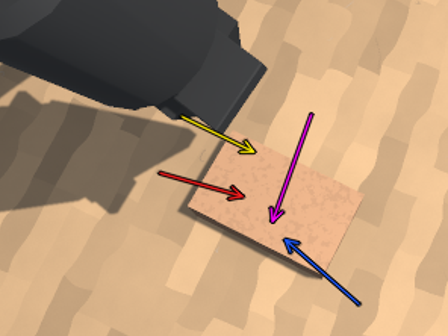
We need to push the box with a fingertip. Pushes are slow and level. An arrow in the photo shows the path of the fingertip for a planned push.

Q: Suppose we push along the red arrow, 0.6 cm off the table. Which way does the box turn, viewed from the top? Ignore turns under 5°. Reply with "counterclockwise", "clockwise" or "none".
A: none

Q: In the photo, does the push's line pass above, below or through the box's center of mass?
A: Through it

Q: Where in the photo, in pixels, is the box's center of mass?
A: (277, 205)

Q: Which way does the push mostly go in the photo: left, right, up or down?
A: right

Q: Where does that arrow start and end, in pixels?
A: From (159, 172) to (242, 196)
